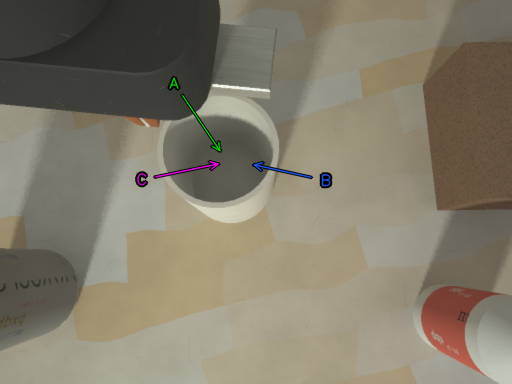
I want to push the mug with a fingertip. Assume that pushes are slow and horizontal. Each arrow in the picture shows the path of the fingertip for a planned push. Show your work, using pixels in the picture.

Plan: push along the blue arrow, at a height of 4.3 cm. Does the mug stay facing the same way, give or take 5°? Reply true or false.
Center of mass: (228, 162)
Path: (311, 177) to (254, 164)
Looking along the push, its line passes 0.3 cm right of the center of mass.
That leaves almost no lever to turn it.
Answer: true
